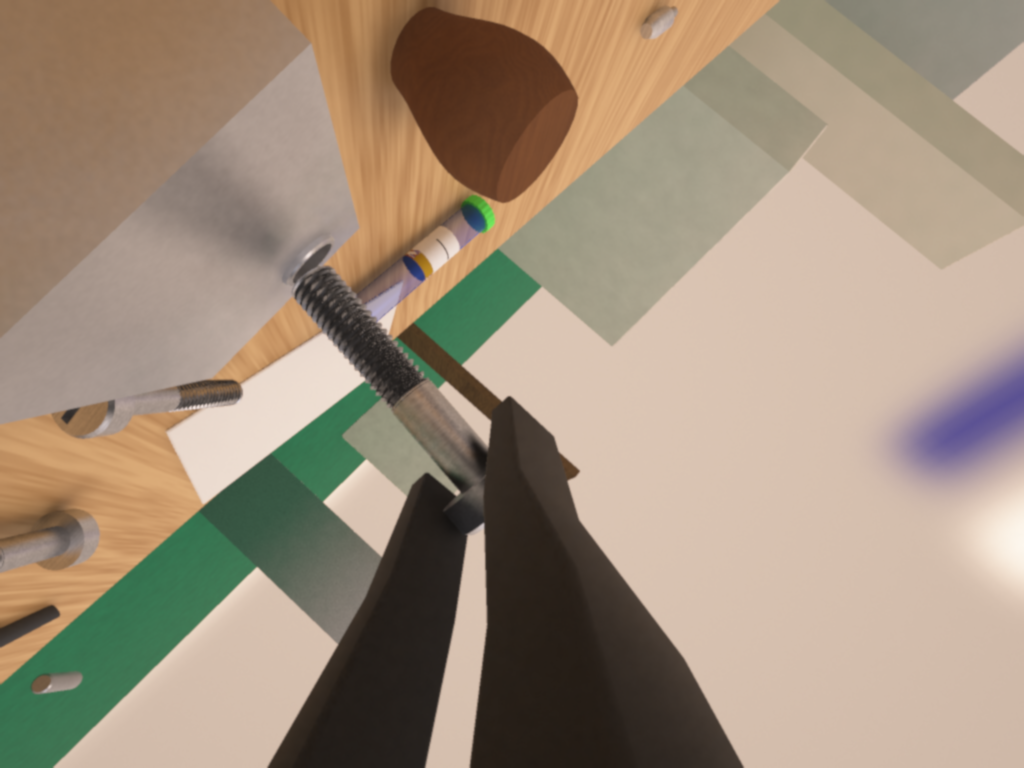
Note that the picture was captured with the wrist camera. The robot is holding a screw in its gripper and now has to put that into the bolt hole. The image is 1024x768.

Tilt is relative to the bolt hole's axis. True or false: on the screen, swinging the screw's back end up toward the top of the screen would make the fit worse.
False

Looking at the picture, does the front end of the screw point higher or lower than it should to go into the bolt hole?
higher

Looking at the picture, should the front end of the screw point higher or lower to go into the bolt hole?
lower

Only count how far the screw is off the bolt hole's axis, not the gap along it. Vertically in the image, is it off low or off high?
Low

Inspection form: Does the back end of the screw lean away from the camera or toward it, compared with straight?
The back end leans 16° toward the camera.

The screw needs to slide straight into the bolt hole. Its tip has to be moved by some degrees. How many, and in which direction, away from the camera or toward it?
16 degrees, toward the camera.
